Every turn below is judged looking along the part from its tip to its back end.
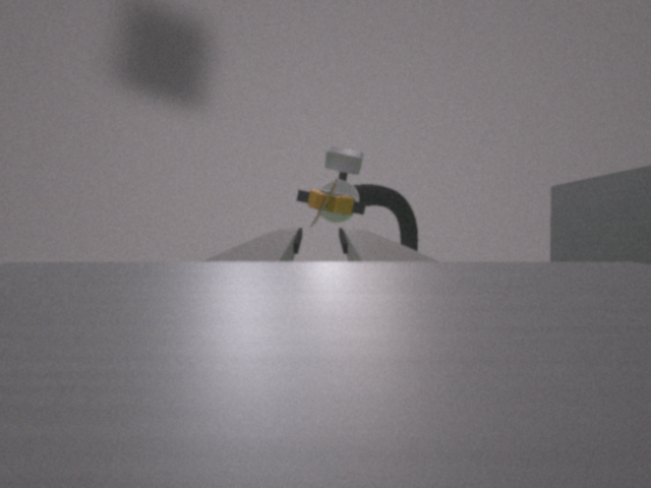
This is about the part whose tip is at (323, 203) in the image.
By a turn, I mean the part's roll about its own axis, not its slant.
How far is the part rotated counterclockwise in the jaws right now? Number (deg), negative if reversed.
-16.8

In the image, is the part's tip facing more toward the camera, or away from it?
Toward

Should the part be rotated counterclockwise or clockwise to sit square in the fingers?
Counterclockwise
